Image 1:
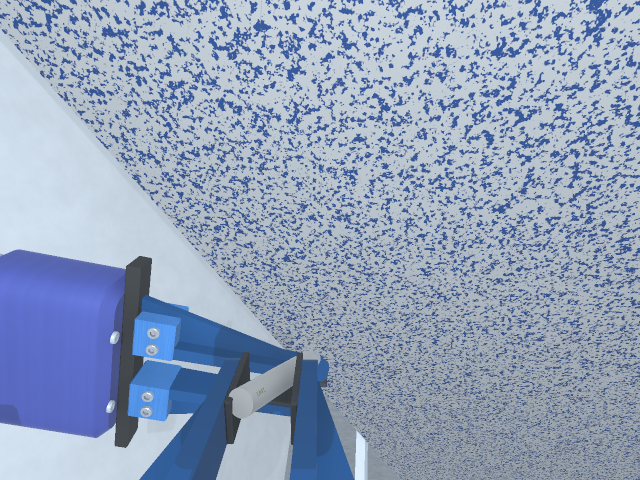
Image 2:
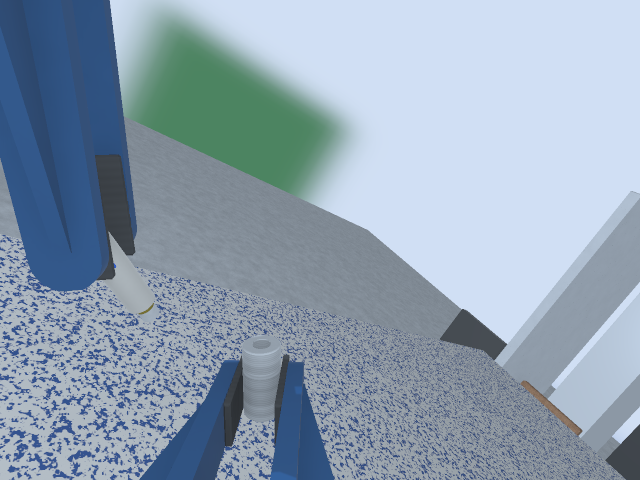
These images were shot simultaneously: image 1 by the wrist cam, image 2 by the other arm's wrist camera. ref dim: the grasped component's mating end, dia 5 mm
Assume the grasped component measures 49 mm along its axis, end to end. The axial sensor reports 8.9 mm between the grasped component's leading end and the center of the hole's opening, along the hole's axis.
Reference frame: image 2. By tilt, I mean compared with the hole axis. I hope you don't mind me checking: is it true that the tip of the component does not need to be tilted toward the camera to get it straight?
No

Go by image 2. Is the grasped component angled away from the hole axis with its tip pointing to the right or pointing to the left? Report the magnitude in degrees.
Right, 20 deg

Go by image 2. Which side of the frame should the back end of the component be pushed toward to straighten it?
Right
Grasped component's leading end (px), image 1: [314, 357]
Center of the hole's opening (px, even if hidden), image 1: [303, 408]
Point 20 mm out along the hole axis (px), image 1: [300, 446]
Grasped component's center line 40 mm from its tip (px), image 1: [259, 391]
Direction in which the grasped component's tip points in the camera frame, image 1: [0.38, 0.04, 0.92]
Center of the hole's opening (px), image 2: [261, 343]
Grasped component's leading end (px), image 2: [151, 315]
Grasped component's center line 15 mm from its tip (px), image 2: [123, 279]
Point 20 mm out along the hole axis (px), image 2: [260, 279]
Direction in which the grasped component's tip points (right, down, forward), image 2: [0.20, 0.74, 0.64]
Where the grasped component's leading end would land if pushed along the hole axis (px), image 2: [153, 343]
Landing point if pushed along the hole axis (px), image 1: [315, 344]

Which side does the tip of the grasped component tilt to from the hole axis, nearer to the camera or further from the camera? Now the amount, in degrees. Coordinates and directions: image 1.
Further, 18 deg

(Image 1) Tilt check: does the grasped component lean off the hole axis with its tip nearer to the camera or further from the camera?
Further
